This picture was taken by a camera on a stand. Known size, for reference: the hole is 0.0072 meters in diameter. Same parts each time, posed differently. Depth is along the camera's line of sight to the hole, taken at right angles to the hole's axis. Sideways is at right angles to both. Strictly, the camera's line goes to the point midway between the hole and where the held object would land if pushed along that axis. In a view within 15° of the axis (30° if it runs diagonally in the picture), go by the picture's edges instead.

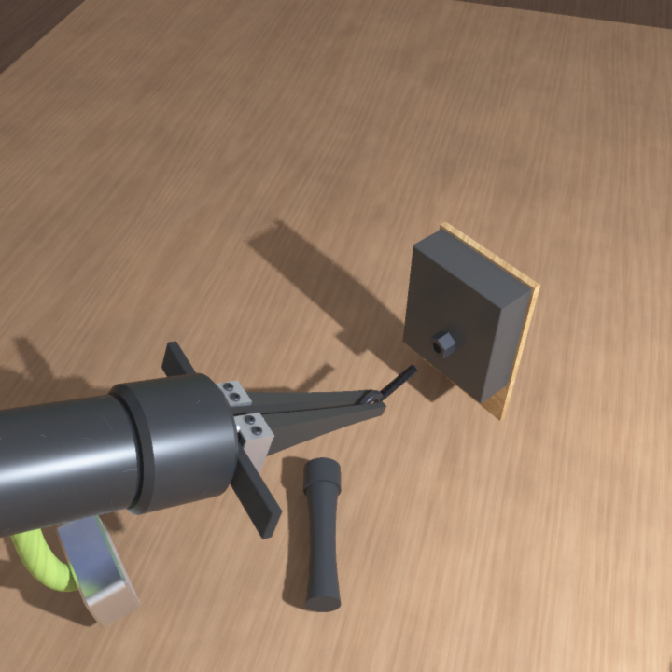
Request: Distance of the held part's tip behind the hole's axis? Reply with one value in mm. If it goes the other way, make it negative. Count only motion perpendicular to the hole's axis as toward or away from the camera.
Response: 5

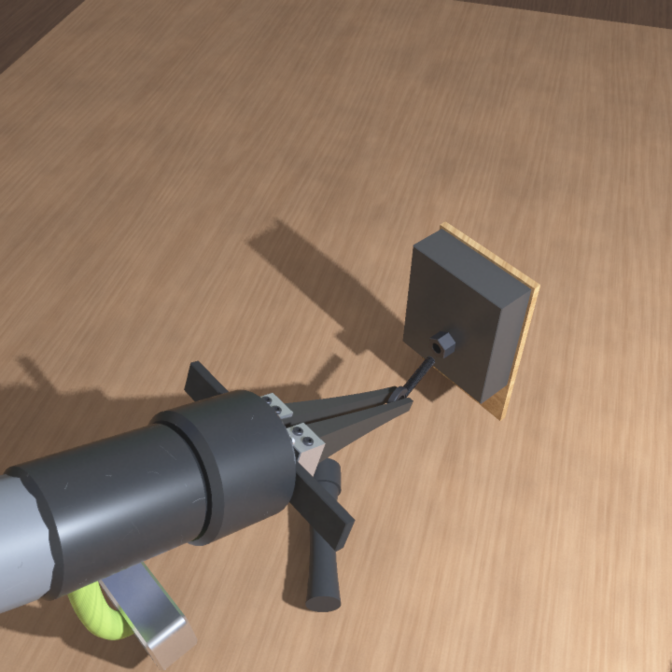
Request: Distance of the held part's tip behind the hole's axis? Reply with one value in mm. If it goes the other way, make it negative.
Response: -2

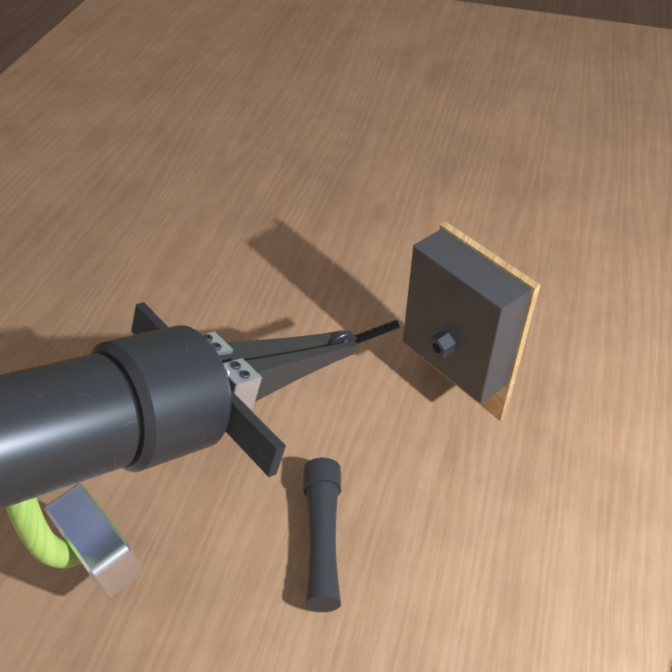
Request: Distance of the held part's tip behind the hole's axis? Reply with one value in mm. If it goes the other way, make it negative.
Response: 3

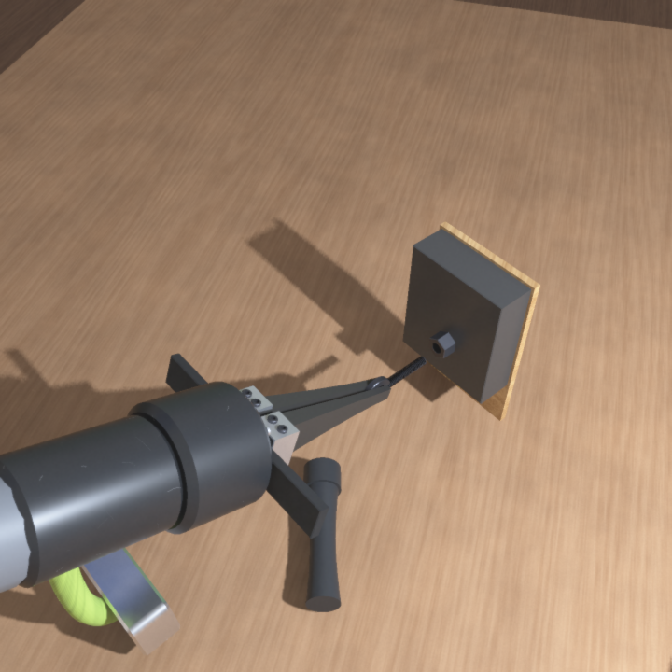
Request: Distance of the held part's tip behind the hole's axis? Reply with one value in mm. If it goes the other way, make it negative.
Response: 3

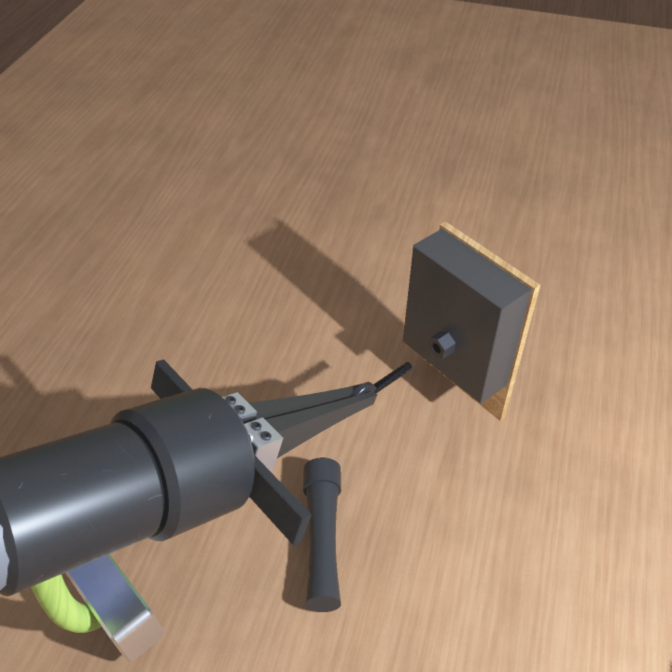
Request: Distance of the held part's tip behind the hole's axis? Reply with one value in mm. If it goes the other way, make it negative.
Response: 7

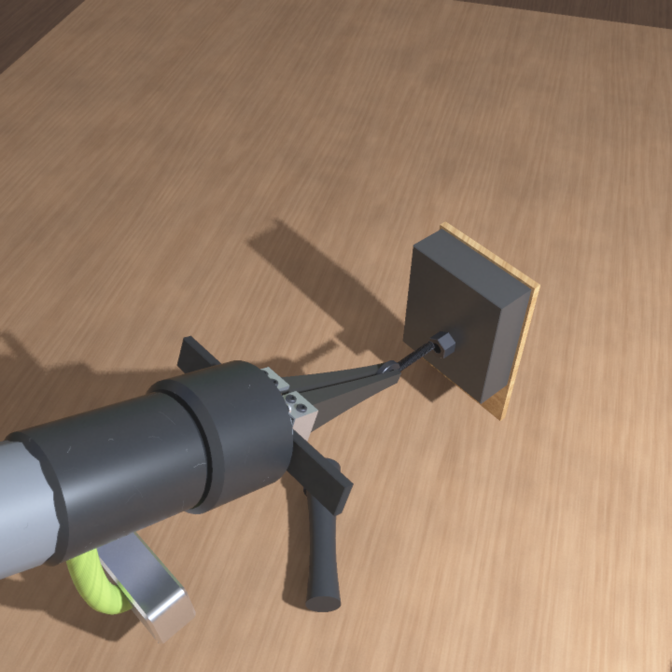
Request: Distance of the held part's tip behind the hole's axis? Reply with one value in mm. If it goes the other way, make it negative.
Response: -1

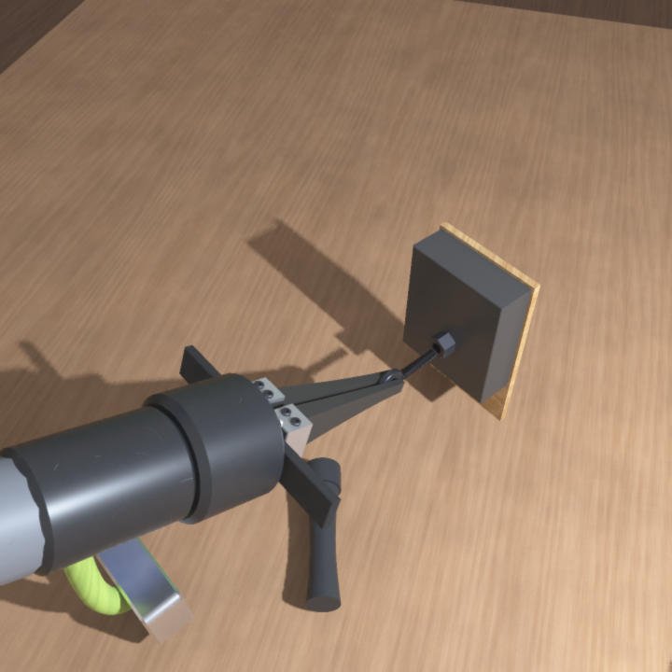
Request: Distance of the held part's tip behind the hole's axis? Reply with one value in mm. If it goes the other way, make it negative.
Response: 1

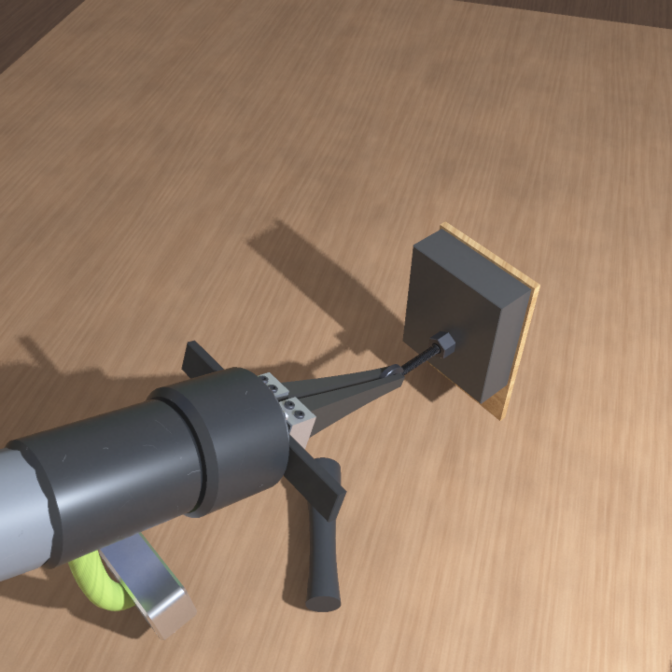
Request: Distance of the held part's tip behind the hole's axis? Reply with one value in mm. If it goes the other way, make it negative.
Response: 0
